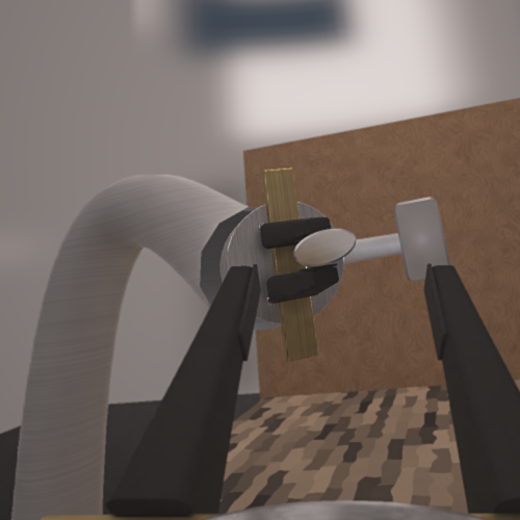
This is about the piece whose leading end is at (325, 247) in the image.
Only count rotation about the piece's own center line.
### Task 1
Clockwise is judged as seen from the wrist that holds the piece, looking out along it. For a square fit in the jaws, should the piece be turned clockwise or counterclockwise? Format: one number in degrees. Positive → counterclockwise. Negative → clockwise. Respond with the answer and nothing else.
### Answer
7
